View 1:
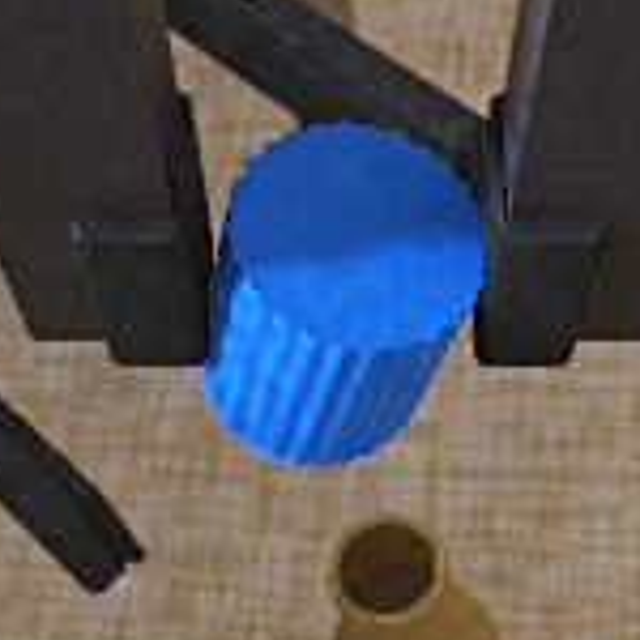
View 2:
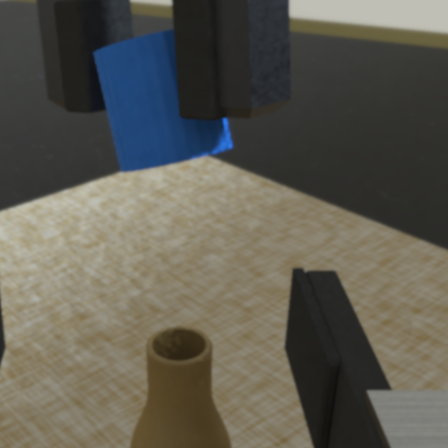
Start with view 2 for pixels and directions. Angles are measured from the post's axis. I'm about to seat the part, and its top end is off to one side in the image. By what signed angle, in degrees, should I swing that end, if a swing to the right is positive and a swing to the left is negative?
11°

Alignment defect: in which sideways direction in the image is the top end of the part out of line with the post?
Left

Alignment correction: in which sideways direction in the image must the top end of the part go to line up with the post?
Right

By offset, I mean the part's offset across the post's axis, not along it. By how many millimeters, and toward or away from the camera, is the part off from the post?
1.6 mm toward the camera.

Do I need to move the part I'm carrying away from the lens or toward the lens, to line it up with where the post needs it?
I need to move it away from the lens.

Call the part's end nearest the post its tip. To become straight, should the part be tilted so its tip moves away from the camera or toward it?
It should be tilted so its tip moves away from the camera.

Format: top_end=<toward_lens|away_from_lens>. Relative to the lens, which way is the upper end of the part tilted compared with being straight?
top_end=away_from_lens
